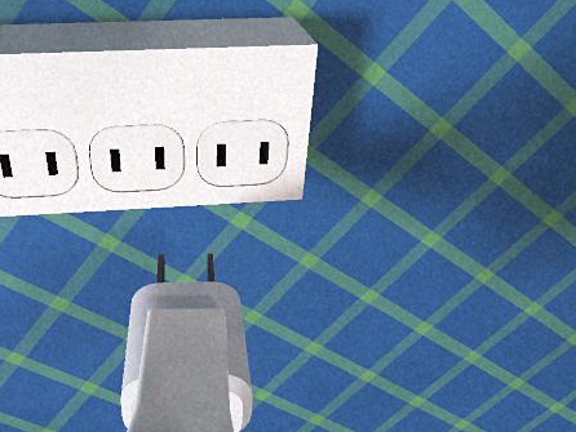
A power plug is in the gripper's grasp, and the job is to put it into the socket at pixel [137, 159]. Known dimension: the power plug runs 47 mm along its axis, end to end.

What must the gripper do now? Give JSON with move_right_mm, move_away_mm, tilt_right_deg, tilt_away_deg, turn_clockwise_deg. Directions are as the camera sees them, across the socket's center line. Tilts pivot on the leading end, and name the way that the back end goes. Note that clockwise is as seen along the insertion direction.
{"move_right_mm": -11.0, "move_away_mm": -17.6, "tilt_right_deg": 4, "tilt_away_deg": 0, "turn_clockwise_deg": 0}

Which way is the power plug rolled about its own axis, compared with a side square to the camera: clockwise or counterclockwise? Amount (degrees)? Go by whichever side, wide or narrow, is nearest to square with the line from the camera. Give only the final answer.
Counterclockwise, 1°
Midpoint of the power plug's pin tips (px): [185, 262]
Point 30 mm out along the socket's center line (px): [138, 218]
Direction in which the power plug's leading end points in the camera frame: [-0.04, -0.50, 0.87]

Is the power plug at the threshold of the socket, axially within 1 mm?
No
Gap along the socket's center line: 26.6 mm
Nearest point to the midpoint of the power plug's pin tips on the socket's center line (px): [138, 210]
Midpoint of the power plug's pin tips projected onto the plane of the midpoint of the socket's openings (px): [178, 207]
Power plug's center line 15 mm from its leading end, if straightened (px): [190, 301]
